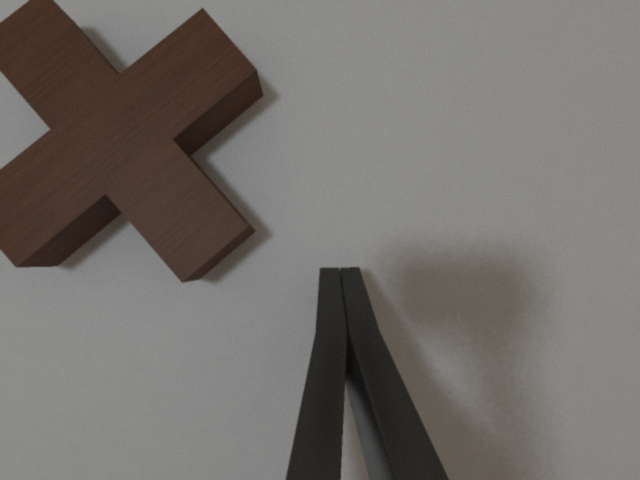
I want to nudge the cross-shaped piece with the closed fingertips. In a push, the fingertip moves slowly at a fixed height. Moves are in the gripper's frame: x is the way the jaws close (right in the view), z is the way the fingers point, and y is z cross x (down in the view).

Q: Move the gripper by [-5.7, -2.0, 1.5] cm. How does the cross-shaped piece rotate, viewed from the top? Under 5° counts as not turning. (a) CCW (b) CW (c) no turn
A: b

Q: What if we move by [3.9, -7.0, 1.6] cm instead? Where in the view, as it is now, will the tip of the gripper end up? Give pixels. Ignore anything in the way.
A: [495, 38]

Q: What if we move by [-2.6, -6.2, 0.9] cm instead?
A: [237, 80]
